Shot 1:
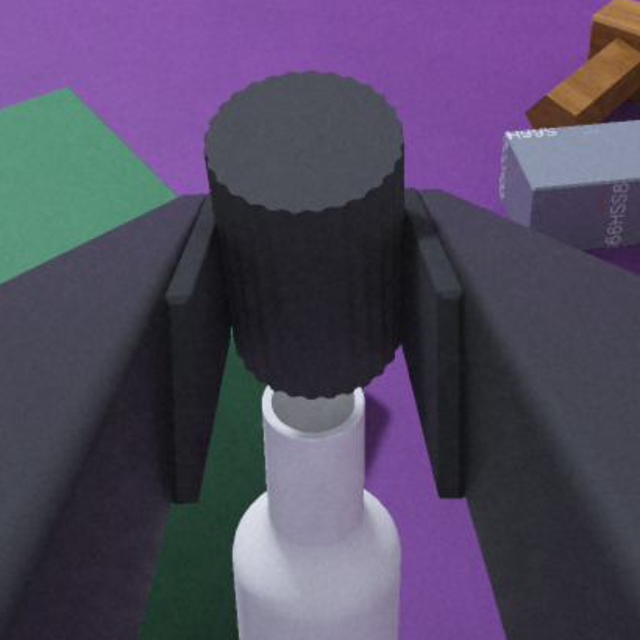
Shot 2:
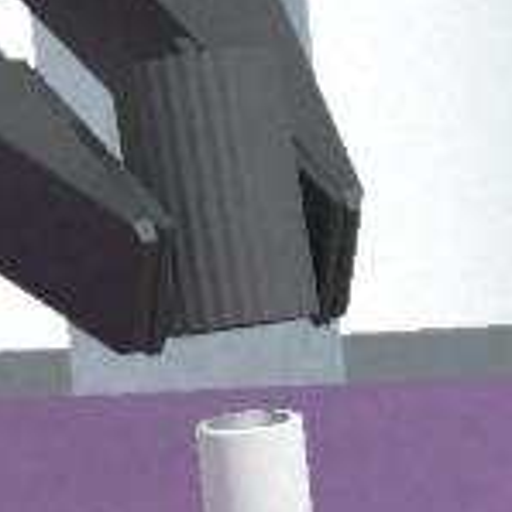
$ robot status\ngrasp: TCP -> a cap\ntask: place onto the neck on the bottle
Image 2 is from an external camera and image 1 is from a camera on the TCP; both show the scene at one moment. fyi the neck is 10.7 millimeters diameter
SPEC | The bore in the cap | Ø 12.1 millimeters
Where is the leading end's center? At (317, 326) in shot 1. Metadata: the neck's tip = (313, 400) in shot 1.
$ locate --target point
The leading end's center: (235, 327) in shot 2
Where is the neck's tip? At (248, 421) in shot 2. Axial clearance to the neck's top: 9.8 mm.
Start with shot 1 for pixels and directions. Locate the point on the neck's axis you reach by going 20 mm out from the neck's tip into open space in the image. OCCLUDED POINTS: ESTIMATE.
(309, 250)
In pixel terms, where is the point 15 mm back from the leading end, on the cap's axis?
(310, 227)
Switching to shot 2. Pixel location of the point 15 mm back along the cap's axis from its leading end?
(212, 178)
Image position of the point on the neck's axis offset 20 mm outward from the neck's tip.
(227, 225)
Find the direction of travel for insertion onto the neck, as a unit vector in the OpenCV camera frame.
[0.08, 0.97, 0.23]
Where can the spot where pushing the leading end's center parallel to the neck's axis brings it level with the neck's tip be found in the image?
(245, 422)
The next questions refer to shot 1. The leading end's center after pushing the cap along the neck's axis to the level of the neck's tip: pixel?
(319, 396)
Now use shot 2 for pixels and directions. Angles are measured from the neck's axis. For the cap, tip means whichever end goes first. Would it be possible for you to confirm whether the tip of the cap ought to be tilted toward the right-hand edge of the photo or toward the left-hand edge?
It ought to be tilted toward the left-hand edge.
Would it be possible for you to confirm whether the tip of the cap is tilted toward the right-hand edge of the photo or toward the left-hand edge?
It is tilted toward the right-hand edge.
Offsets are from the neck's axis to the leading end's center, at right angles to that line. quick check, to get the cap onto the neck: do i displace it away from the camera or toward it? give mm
away from the camera, 1 mm
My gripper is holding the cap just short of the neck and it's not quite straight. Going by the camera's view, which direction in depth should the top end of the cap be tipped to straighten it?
Toward the camera
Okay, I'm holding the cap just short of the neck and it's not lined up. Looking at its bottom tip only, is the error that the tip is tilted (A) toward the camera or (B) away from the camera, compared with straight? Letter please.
A
